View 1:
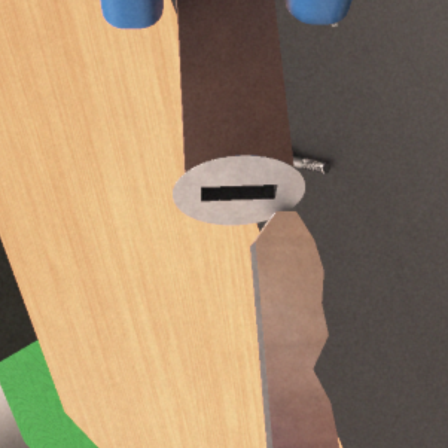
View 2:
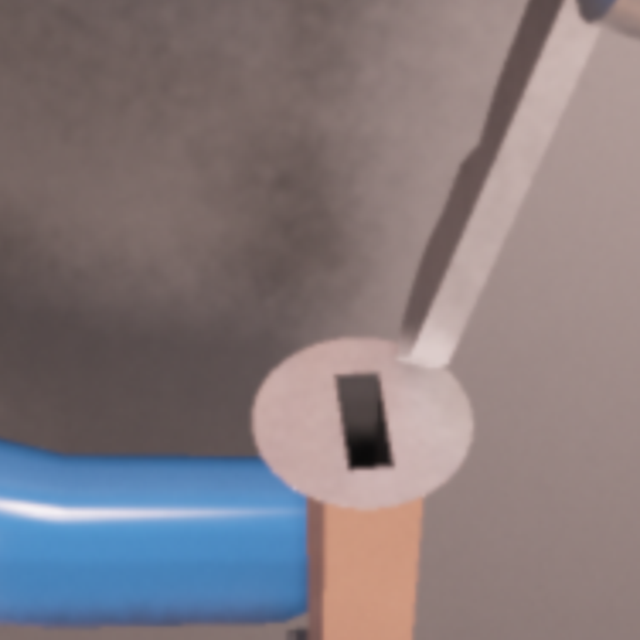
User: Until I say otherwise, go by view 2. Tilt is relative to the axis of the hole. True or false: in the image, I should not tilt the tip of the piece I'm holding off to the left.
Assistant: True
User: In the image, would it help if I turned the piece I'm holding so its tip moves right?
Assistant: Yes
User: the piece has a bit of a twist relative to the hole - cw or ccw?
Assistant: cw
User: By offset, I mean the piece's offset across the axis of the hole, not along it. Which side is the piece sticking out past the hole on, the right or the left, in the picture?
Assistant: right
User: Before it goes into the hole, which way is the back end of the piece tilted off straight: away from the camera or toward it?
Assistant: The back end is tilted 4° away from the camera.
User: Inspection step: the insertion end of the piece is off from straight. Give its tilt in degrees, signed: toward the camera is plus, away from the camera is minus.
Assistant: 4°
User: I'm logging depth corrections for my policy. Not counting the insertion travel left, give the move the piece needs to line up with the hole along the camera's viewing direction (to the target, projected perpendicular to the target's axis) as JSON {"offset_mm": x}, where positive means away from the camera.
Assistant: {"offset_mm": -5}
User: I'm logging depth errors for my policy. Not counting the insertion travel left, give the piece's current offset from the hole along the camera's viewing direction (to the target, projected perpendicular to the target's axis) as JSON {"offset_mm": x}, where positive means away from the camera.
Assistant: {"offset_mm": 5}
